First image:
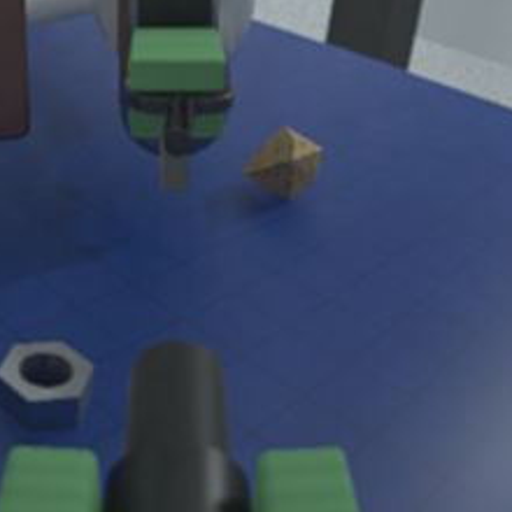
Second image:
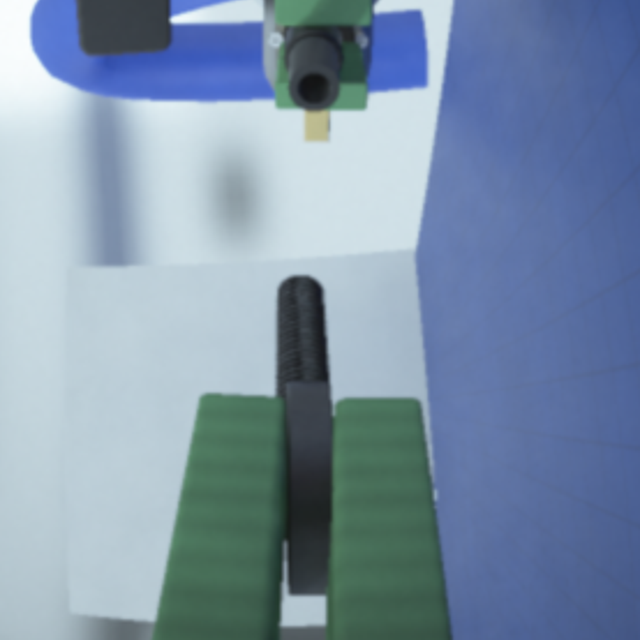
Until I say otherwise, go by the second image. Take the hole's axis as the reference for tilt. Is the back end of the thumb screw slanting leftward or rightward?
It slants rightward.
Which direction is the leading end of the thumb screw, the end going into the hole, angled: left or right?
left
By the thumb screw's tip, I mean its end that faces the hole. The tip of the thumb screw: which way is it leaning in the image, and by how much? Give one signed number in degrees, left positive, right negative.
2°
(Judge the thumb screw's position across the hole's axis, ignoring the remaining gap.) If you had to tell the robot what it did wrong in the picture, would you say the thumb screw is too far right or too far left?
I'd say it's too far left.
